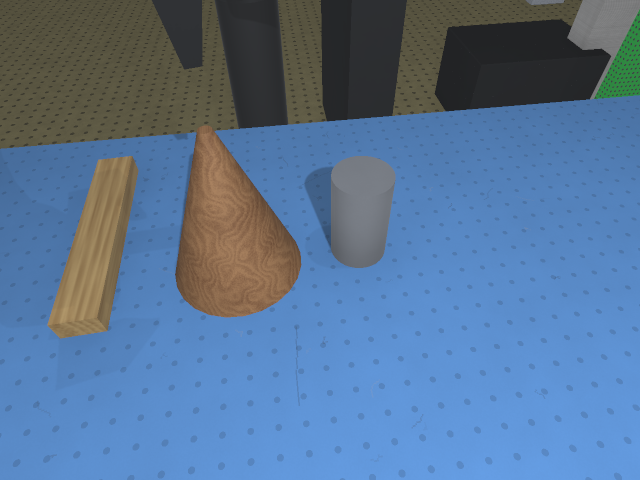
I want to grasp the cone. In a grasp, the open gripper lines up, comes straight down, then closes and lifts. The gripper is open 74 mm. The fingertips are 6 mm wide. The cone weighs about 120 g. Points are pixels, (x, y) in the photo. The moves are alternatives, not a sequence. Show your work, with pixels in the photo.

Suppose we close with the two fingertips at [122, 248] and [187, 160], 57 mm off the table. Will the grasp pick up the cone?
Way in: clear.
Between the pads: nothing. They close 12 mm to the side of it.
Answer: No.

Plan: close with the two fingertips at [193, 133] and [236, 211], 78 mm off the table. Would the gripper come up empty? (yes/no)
Way in: clear.
The fingers overlap it by 24 mm from their tips.
Width at the pads: 24 mm
Once gripped, the pads press on it about 20° from head-on.
Weight: about 120 g
Center of mass: [231, 234], 1 mm horizontally from the middle of where it's gripped
The pads can hold that.
Answer: no

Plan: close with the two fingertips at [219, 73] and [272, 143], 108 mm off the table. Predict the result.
Way in: clear.
Between the pads: nothing. They close 47 mm short of it.
Answer: The fingers miss it, and close on air.

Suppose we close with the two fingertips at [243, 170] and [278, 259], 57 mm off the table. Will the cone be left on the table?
Way in: clear.
The fingers overlap it by 17 mm from their tips.
They only catch its edge, so the first finger pushes it aside.
Answer: Yes.

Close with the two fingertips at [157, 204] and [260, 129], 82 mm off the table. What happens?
Way in: clear.
The fingers overlap it by 20 mm from their tips.
Width at the pads: 21 mm
Once gripped, the pads press on it about 20° from head-on.
Weight: about 120 g
Center of mass: [231, 234], 0 mm horizontally from the middle of where it's gripped
The pads can hold that.
Answer: It's held firmly, and lifts cleanly.

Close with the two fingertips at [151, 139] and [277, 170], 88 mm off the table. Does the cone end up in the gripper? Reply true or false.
Way in: clear.
The fingers overlap it by 14 mm from their tips.
Width at the pads: 16 mm
Once gripped, the pads press on it about 20° from head-on.
Weight: about 120 g
Center of mass: [231, 234], 1 mm horizontally from the middle of where it's gripped
The pads can hold that.
Answer: true

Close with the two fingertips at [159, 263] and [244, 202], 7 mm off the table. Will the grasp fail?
Way in: clear.
The fingers overlap it by 19 mm from their tips.
They only catch its edge, so the first finger pushes it aside.
Answer: Yes

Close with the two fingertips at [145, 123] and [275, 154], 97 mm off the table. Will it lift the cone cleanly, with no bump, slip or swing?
Way in: clear.
The fingers overlap it by 5 mm from their tips.
Width at the pads: 10 mm
Once gripped, the pads press on it about 20° from head-on.
Weight: about 120 g
Center of mass: [231, 234], 1 mm horizontally from the middle of where it's gripped
The pads can hold that.
Answer: Yes.
